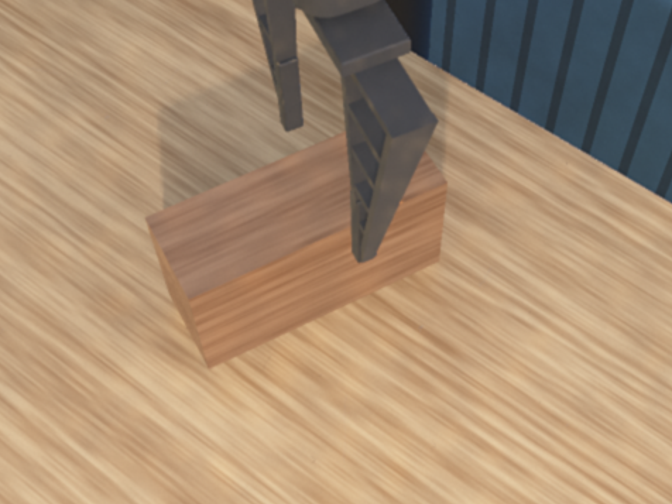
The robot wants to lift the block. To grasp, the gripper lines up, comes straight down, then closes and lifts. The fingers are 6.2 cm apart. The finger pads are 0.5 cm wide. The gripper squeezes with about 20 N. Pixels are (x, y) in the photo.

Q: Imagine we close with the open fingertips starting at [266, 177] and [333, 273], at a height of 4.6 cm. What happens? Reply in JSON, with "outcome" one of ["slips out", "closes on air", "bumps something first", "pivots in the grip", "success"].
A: {"outcome": "success"}
